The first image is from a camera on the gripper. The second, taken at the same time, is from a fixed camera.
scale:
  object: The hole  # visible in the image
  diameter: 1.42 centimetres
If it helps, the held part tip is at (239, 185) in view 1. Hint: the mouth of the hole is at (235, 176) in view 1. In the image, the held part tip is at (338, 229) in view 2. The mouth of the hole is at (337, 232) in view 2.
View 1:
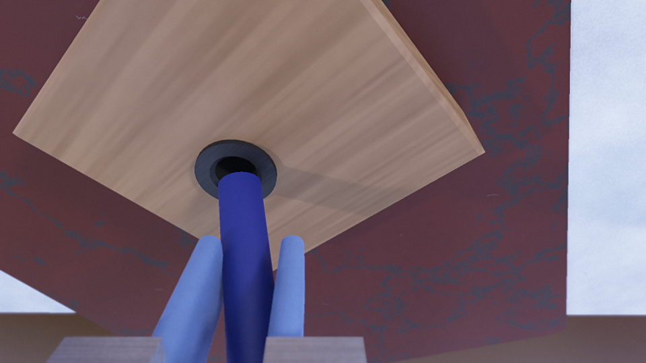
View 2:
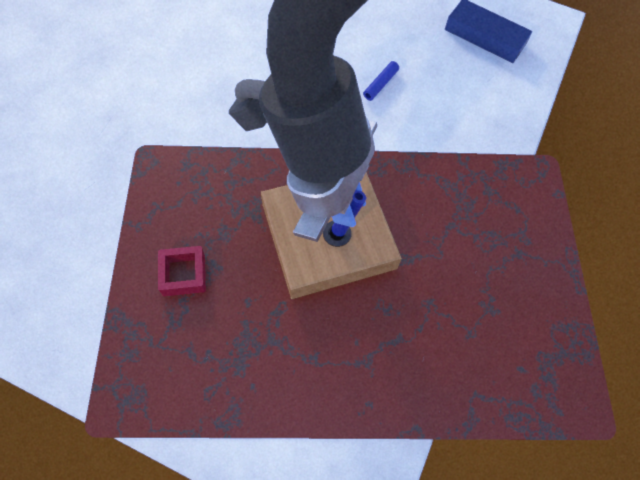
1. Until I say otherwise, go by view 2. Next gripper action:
Tilt the held part's tail end 13° left and 7° towards the camera, pivoting on its leading end. Shift the held part 1.1 mm left and 1.5 mm towards the camera. Then push it straight in.
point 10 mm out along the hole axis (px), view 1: (230, 197)
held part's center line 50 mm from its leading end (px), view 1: (254, 346)
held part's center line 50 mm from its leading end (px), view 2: (356, 199)
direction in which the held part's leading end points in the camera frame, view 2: [-0.29, 0.49, 0.82]
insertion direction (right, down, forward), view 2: [-0.04, 0.43, 0.90]
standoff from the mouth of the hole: 3.8 mm
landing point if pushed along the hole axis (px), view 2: (338, 231)
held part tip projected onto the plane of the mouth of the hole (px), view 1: (241, 177)
